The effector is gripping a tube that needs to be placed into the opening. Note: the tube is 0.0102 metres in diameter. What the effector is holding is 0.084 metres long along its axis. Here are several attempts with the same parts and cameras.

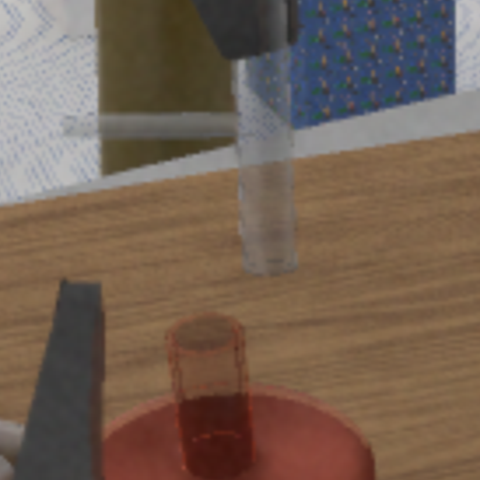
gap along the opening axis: 16 mm

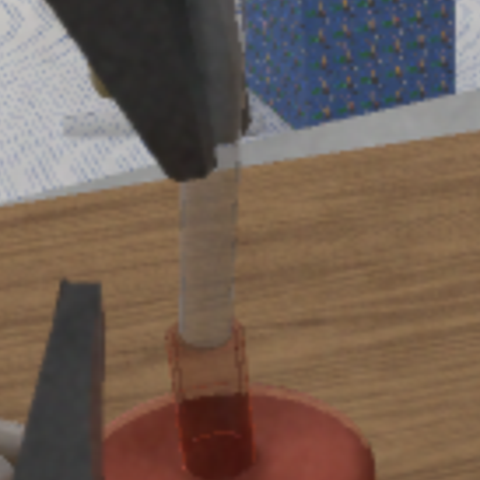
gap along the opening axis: 3 mm
